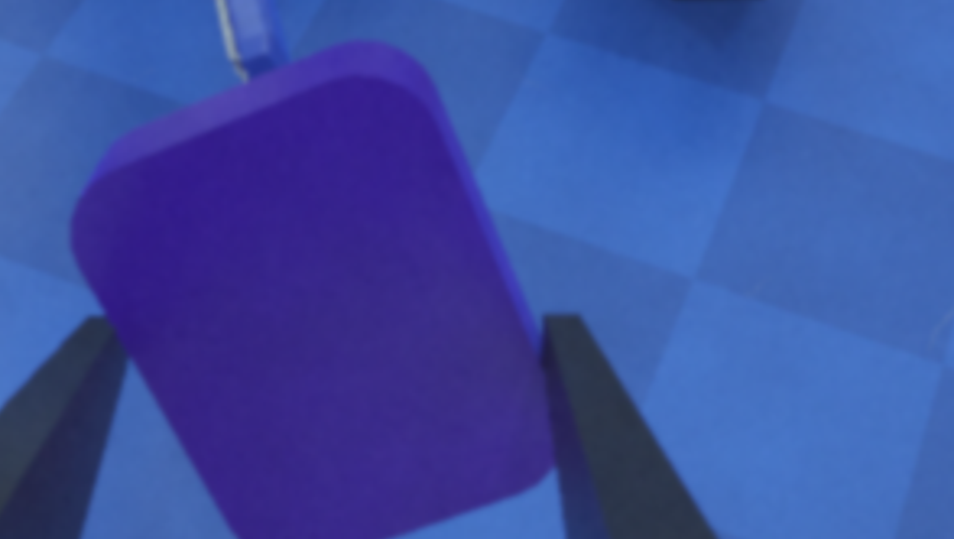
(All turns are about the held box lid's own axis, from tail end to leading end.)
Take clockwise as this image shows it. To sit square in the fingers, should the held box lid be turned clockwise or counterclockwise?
clockwise
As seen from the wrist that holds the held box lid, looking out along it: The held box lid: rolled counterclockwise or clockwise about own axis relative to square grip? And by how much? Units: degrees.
counterclockwise, 22°
